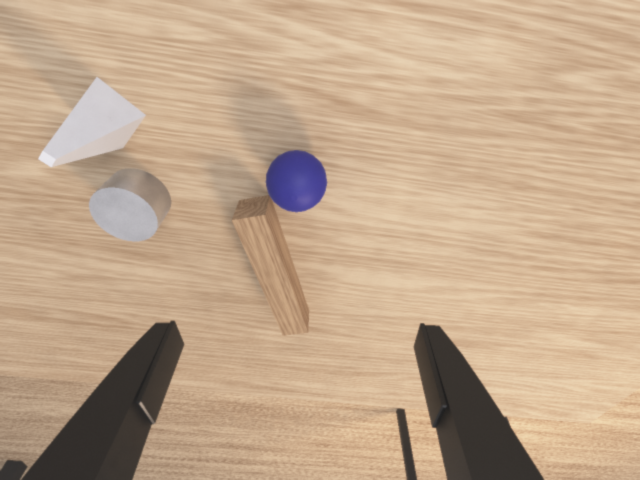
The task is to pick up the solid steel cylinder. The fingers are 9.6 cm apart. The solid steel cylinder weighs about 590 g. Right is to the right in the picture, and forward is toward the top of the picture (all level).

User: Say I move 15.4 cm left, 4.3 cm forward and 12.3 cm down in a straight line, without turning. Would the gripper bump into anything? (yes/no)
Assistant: no
